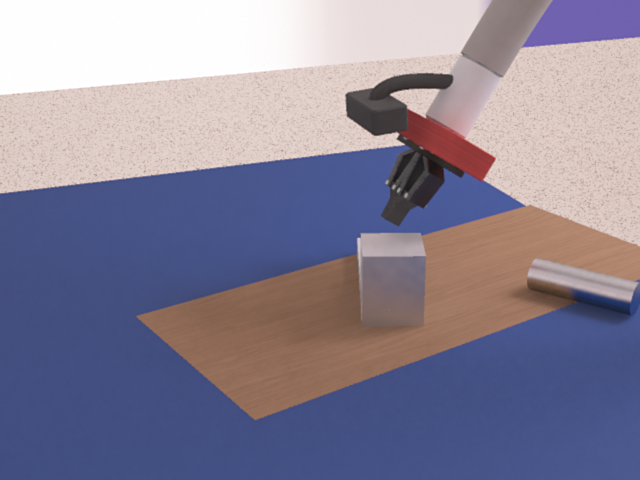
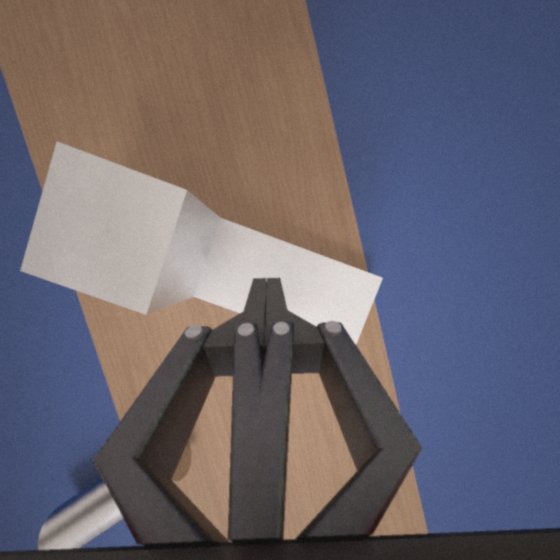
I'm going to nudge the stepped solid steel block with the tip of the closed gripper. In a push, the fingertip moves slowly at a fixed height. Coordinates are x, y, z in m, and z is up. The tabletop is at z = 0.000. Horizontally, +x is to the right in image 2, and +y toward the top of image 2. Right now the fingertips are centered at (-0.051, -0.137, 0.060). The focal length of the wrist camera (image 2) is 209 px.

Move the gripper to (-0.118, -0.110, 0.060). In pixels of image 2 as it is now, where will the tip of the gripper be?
(109, 230)

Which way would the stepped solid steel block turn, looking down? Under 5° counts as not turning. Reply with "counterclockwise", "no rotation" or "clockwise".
no rotation

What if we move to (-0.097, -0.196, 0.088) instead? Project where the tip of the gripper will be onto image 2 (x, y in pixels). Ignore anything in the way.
(119, 490)

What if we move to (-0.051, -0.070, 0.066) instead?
(266, 120)

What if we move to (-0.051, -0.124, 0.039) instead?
(269, 264)

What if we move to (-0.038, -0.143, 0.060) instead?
(298, 307)
